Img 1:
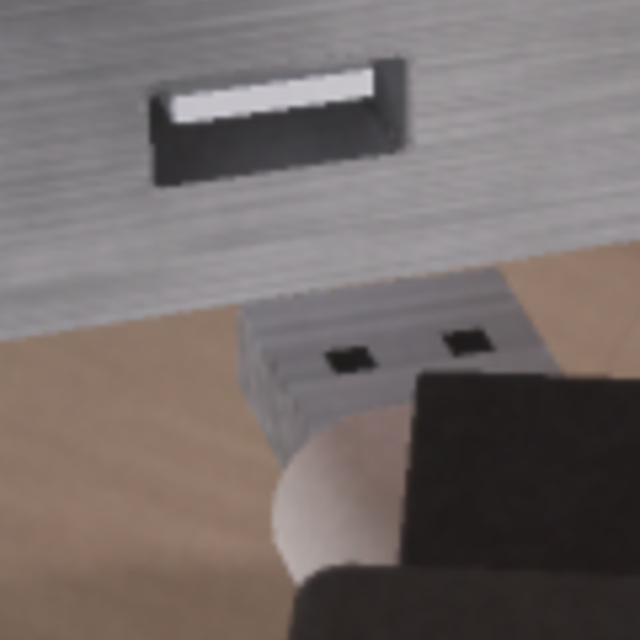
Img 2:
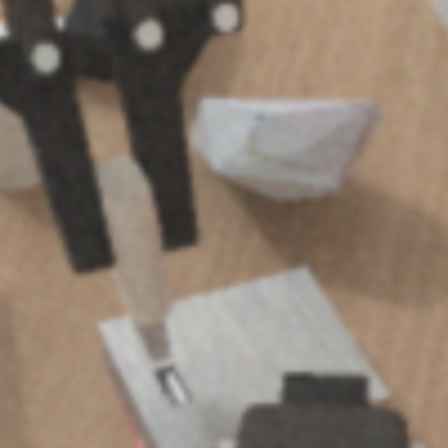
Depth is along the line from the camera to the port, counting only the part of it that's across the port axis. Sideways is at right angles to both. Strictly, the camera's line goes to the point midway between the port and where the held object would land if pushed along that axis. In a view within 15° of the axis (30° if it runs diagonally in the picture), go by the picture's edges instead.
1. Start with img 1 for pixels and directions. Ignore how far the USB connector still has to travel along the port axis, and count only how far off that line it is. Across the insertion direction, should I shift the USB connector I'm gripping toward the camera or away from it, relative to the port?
I should shift it toward the camera.
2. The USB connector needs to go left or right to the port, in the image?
Right
